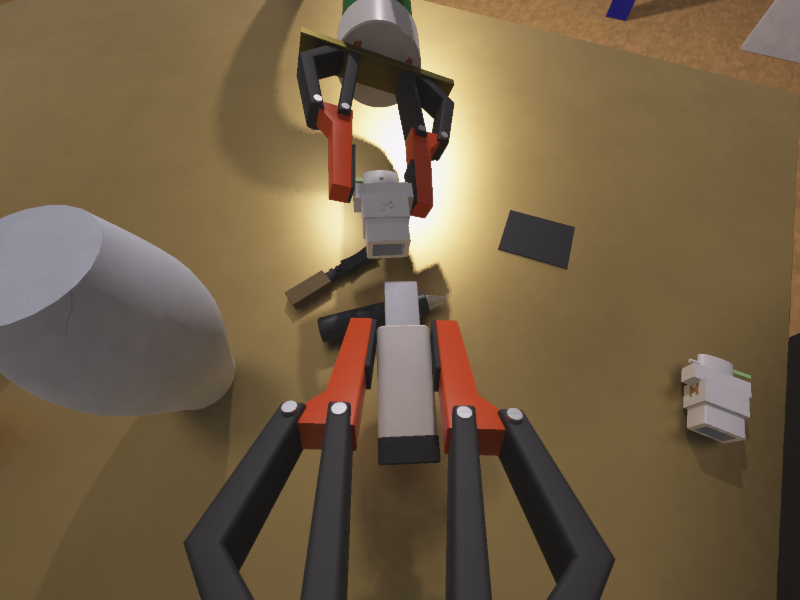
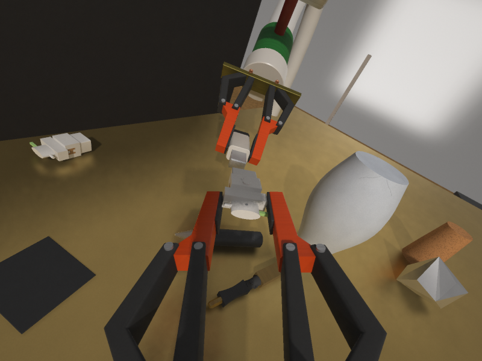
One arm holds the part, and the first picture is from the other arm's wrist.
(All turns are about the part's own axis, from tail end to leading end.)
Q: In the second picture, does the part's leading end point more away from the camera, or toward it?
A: away

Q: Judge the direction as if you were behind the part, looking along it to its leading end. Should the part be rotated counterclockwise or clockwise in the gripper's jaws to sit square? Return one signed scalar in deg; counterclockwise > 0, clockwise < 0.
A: 14
